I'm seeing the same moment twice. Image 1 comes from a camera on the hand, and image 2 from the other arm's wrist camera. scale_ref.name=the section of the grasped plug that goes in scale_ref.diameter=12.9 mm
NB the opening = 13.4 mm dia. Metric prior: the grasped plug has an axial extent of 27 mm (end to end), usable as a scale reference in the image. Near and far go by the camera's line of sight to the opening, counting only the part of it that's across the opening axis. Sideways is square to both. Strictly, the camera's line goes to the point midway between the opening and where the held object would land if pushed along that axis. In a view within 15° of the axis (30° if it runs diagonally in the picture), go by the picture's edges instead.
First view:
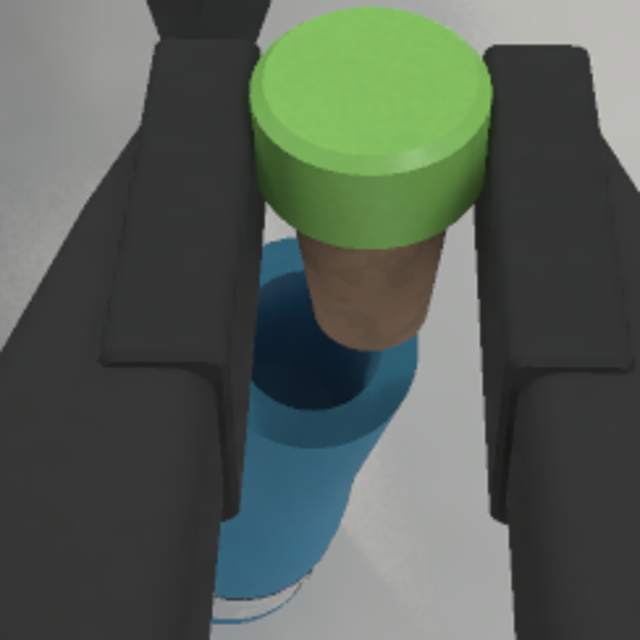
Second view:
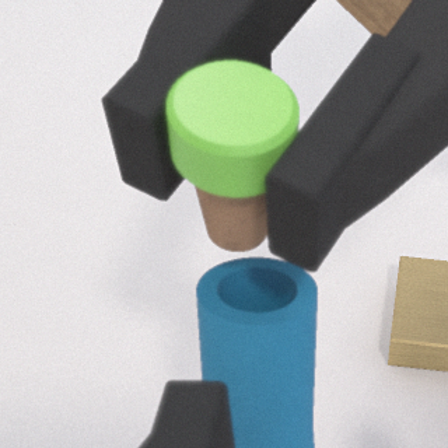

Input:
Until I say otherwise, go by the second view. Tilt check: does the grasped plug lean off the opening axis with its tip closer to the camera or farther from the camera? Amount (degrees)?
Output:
farther, 20°
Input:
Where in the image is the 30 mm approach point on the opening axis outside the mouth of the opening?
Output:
[255, 119]
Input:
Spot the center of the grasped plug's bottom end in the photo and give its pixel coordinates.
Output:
[237, 228]
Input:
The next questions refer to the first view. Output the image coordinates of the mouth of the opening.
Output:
[310, 339]
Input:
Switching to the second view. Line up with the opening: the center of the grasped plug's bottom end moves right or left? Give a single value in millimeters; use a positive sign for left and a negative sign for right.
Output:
-3.1
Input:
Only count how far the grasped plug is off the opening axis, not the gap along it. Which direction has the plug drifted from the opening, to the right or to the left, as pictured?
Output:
It has drifted to the left.
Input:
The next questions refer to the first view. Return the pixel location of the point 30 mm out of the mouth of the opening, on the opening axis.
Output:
[369, 201]
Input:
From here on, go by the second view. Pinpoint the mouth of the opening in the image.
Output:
[257, 289]
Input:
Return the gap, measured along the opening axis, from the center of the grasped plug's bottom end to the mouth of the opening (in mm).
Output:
10.4 mm
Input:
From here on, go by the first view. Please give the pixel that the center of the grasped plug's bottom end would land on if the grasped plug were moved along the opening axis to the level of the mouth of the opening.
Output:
[350, 345]
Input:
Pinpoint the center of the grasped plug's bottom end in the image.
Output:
[371, 304]
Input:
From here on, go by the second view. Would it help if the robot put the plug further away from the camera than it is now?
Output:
No
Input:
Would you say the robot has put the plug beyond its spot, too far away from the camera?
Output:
Yes
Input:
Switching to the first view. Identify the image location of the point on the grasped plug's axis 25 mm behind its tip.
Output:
[371, 93]
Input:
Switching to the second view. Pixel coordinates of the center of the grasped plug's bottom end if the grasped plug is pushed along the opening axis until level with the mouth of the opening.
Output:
[239, 282]
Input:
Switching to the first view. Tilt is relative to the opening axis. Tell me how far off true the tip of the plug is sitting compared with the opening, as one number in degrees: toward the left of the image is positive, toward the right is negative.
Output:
-16°
